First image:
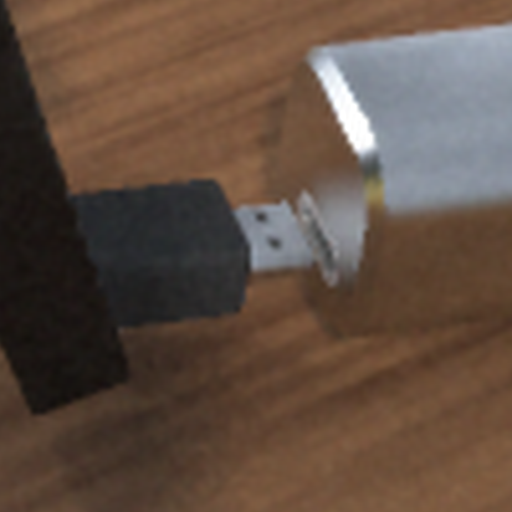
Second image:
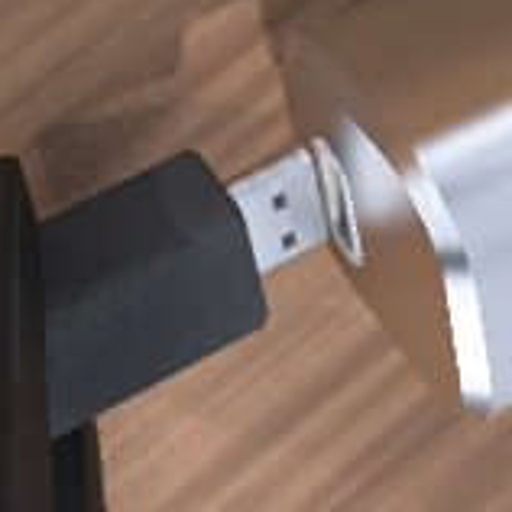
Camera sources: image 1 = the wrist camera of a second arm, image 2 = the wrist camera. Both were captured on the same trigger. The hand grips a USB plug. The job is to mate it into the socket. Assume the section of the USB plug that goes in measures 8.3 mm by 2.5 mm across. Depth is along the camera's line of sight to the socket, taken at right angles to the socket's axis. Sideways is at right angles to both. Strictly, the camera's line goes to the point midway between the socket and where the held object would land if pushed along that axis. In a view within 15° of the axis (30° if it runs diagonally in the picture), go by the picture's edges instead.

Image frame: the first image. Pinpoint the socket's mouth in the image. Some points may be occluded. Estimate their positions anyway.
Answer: [318, 239]
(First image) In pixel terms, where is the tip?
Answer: [300, 236]
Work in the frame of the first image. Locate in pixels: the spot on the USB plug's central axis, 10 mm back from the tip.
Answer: [198, 248]
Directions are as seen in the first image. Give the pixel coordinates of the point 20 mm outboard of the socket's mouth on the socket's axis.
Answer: [111, 267]
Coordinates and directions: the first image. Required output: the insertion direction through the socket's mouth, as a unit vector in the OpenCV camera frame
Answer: [0.96, -0.10, 0.25]
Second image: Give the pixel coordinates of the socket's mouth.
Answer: [337, 201]
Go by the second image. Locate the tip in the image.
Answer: [314, 190]
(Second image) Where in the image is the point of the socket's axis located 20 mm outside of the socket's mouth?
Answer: [89, 319]
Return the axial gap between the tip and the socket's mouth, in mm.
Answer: 1.3
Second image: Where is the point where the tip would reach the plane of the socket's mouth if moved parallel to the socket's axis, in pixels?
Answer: [330, 182]
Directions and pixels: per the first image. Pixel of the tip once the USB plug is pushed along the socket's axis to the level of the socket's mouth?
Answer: [313, 234]
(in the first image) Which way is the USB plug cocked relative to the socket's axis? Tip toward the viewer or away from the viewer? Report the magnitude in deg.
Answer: 2 deg away
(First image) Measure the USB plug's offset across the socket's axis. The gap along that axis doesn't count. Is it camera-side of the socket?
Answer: No.
